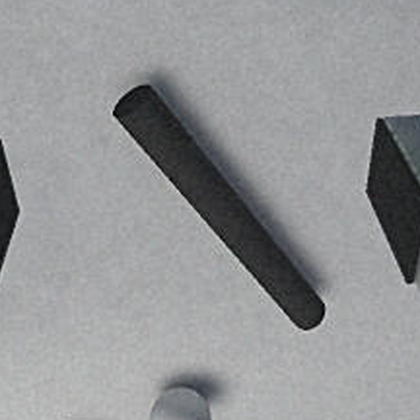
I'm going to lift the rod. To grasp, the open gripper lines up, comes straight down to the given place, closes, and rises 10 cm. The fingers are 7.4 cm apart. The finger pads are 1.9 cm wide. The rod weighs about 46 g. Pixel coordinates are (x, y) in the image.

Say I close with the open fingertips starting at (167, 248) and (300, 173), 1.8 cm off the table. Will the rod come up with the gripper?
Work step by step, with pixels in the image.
Way in: clear.
The fingers overlap it by 0.2 cm from their tips.
They meet a corner or a slope.
That's too steep for friction to hold.
Answer: No
